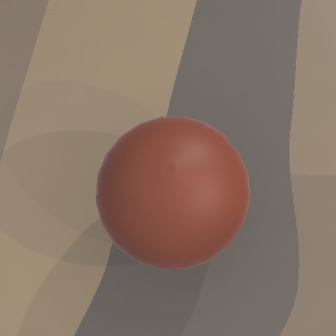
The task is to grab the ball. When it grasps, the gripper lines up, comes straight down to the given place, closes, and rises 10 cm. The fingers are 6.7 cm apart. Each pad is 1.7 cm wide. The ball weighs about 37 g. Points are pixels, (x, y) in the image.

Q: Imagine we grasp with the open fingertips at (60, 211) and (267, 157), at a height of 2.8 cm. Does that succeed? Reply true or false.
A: true
